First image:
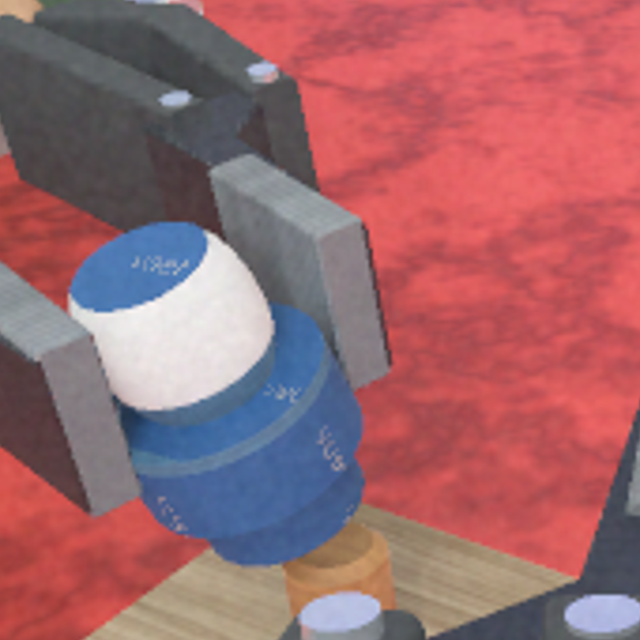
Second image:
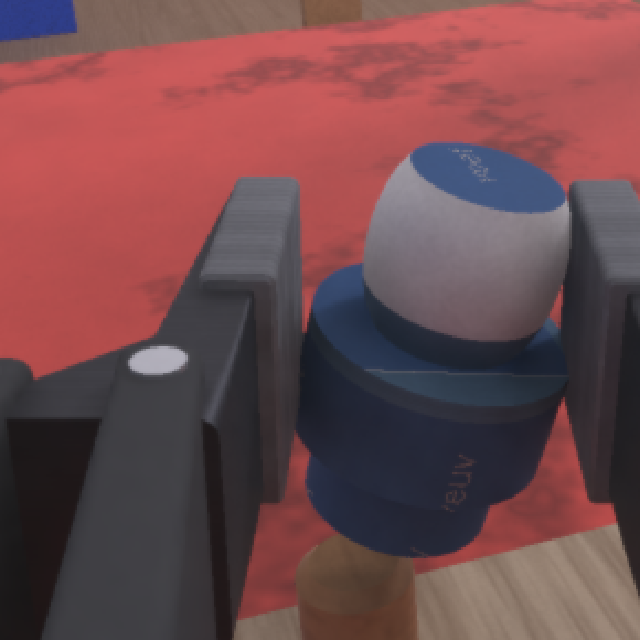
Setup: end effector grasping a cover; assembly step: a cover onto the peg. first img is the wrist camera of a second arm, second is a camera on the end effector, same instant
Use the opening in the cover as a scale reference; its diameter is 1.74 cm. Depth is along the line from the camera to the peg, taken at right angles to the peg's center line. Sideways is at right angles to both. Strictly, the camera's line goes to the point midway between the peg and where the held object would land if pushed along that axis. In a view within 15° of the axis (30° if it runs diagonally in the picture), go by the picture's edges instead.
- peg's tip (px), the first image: (333, 544)
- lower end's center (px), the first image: (287, 506)
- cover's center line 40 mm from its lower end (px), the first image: (162, 302)
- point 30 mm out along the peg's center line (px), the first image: (305, 378)
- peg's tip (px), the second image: (353, 560)
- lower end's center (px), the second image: (395, 494)
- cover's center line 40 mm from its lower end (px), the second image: (474, 224)
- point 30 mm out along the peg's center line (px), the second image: (335, 367)
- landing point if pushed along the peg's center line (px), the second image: (400, 558)
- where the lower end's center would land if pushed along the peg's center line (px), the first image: (297, 561)
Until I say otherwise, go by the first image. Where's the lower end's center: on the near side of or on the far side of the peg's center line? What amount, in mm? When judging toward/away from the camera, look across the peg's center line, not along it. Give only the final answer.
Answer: near side, 3 mm
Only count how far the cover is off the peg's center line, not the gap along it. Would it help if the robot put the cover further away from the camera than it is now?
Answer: Yes
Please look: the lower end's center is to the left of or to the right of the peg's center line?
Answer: left
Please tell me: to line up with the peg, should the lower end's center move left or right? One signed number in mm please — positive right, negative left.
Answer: 6
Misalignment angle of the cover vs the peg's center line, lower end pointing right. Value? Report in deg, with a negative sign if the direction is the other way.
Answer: 15.4
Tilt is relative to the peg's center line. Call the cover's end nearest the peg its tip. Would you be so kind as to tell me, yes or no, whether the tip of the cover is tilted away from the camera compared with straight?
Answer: Yes
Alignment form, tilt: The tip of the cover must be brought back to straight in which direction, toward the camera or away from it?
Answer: The tip must be brought back 6.4° toward the camera.
